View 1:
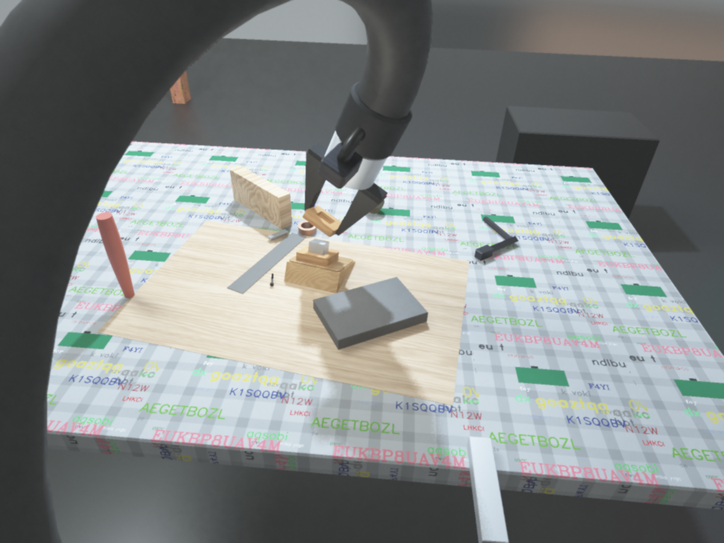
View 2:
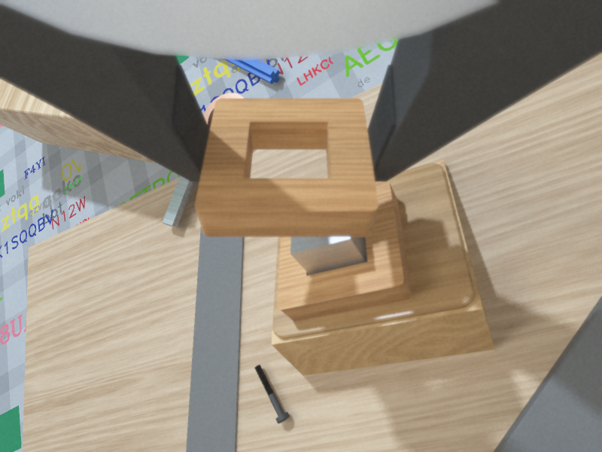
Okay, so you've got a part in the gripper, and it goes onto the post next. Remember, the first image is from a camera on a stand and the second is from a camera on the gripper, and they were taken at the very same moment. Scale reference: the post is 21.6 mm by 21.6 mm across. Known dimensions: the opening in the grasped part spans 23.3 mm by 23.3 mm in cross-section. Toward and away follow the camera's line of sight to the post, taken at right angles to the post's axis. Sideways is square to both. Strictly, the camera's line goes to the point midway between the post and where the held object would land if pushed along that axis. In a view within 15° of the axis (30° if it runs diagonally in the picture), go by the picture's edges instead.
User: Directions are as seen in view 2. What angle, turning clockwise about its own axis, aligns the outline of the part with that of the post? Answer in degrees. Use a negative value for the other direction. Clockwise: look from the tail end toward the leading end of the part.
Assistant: +1
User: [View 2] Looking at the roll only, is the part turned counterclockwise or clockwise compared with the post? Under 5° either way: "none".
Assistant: none
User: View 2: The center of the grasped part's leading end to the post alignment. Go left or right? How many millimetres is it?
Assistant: left, 0.5 mm
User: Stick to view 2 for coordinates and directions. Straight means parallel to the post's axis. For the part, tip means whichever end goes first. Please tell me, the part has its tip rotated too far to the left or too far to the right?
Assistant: Too far to the left.
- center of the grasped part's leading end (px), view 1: [321, 224]
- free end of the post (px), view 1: [319, 241]
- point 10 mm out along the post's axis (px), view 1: [320, 234]
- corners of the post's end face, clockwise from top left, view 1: [308, 241], [315, 238], [329, 241], [323, 244]
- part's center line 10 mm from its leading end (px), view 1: [325, 218]
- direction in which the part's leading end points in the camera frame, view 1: [-0.53, 0.76, 0.37]
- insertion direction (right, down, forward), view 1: [-0.13, 0.94, 0.31]
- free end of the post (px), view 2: [319, 220]
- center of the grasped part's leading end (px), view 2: [289, 175]
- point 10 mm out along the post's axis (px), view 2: [307, 203]
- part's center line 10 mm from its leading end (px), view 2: [288, 151]
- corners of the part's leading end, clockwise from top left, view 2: [221, 126], [358, 126], [373, 237], [201, 237]
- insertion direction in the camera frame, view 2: [0.43, 0.55, 0.72]
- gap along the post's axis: 24.5 mm
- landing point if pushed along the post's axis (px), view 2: [321, 220]
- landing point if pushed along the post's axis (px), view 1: [319, 241]
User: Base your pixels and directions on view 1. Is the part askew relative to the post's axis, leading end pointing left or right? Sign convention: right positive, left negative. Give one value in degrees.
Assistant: -24
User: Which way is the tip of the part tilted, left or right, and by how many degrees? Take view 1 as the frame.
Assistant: Left, 24 degrees
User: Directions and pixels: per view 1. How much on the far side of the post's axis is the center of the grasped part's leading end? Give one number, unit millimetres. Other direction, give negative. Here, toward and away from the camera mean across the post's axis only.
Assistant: -0.6
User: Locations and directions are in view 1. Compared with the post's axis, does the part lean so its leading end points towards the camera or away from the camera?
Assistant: away
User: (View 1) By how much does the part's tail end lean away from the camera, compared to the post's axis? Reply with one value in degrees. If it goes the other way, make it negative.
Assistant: -9
